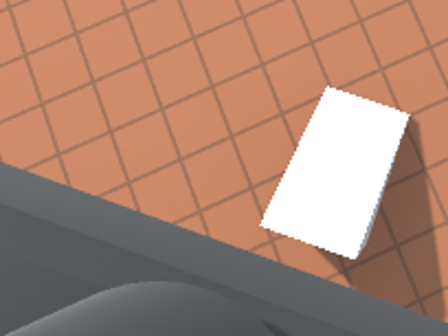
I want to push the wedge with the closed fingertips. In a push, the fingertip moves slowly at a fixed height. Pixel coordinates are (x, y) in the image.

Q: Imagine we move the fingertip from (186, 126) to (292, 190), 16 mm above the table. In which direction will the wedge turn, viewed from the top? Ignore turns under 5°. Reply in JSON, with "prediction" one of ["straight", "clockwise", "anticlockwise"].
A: {"prediction": "anticlockwise"}
